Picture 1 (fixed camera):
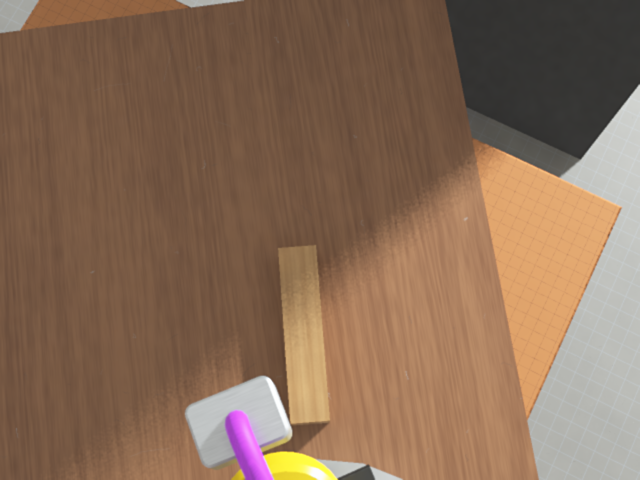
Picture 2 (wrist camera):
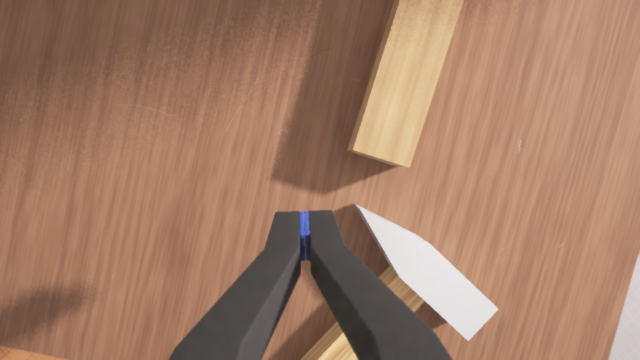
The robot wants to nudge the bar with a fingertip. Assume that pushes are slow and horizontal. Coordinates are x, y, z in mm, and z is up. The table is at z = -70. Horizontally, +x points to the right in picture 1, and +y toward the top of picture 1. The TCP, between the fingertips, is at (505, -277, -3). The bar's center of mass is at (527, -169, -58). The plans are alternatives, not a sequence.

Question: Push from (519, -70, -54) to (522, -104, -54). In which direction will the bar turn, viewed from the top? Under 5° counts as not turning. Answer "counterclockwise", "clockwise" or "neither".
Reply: neither

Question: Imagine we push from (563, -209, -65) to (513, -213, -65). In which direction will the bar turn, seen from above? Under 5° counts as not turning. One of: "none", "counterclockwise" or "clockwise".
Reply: clockwise

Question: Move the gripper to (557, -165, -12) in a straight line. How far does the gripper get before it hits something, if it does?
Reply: All the way

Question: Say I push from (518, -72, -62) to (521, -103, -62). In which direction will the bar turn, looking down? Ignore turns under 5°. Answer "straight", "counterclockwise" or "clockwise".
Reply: straight

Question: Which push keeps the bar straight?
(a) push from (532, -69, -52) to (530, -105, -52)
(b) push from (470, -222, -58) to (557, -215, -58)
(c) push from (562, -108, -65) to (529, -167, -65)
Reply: (a)
